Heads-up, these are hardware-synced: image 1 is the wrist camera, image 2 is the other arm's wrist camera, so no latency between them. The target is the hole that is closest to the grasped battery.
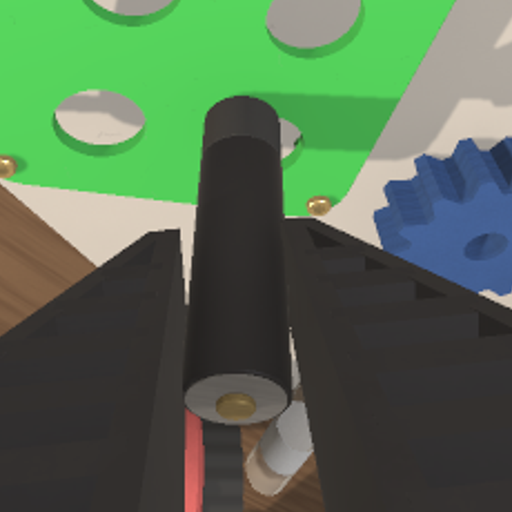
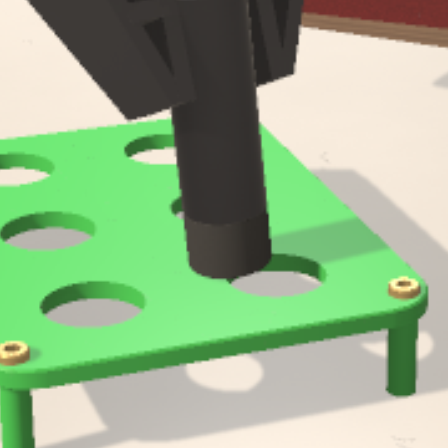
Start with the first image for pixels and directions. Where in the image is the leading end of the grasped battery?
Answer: (242, 122)
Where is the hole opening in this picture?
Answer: (261, 147)
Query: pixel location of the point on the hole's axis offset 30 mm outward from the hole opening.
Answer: (281, 284)
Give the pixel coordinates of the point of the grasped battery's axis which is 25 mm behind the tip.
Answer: (239, 233)
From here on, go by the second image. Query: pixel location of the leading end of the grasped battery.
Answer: (230, 260)
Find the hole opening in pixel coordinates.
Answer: (276, 274)
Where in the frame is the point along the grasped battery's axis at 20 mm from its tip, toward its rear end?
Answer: (219, 154)
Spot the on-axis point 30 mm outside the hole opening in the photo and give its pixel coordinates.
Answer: (275, 106)
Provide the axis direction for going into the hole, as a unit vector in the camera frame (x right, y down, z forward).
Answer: [0.00, 0.93, 0.37]
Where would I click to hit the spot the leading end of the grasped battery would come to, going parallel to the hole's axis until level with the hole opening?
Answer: (230, 264)
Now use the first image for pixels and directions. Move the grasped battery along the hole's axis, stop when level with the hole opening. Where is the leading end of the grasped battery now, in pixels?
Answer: (241, 119)
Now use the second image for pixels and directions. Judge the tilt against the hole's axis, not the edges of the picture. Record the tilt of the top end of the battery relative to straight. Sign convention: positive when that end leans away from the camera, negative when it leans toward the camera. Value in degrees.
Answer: -3°
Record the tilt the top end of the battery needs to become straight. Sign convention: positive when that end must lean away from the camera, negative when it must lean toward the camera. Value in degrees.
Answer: 3°
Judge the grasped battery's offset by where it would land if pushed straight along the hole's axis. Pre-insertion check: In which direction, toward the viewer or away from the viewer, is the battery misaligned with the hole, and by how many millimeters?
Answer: Away from the viewer, 4.2 mm
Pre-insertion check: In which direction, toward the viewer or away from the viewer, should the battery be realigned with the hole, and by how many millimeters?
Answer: Toward the viewer, 4.2 mm
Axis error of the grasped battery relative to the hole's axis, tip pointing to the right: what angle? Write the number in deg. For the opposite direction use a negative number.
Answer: 5
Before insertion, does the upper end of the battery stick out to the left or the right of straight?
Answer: left
